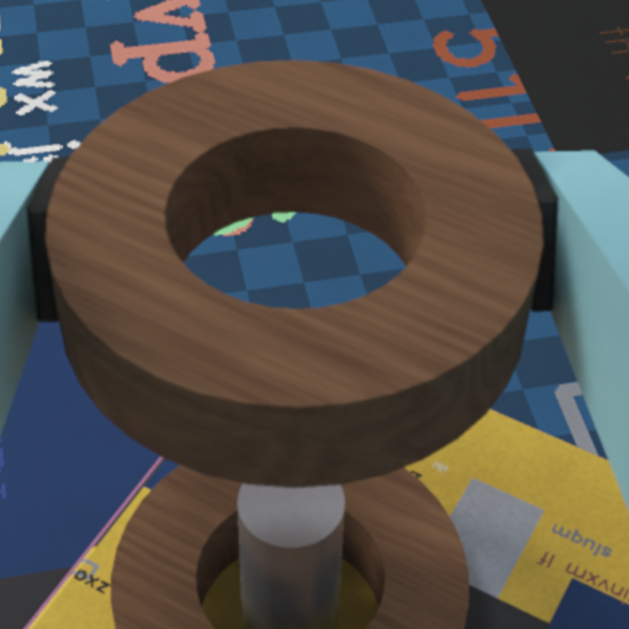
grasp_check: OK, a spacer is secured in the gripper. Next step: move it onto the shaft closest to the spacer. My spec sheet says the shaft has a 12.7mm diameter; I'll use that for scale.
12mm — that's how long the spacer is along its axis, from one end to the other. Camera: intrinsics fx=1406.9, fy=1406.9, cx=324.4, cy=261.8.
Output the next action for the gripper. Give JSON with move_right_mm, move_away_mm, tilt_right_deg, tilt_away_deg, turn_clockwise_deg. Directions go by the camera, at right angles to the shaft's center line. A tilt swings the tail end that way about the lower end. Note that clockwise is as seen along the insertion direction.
{"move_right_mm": -0.1, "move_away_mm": 2.5, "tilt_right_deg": 0, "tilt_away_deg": 0, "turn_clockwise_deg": 0}
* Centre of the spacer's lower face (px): (294, 297)
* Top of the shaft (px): (291, 501)
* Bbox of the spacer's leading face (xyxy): [60, 145, 526, 487]
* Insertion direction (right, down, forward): [-0.02, 0.70, 0.72]
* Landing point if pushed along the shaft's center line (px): (292, 519)
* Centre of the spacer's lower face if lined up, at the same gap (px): (293, 279)
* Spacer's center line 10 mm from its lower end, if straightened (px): (294, 224)
